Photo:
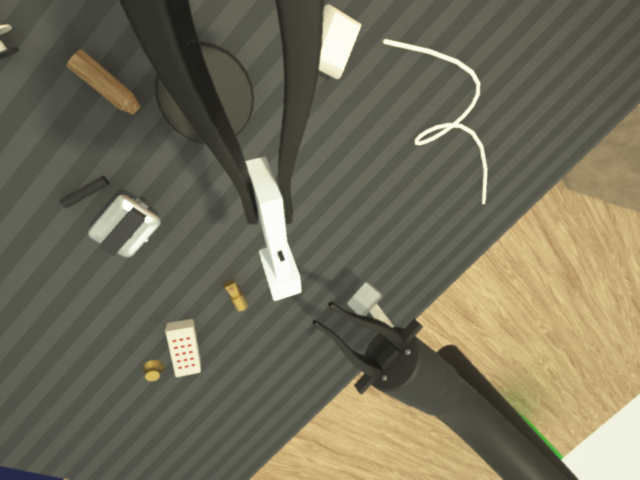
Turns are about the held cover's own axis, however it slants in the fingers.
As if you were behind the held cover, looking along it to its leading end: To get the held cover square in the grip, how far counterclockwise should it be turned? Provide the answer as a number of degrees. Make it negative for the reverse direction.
-20

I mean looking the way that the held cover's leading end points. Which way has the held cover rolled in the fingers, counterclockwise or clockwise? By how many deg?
counterclockwise, 20 deg
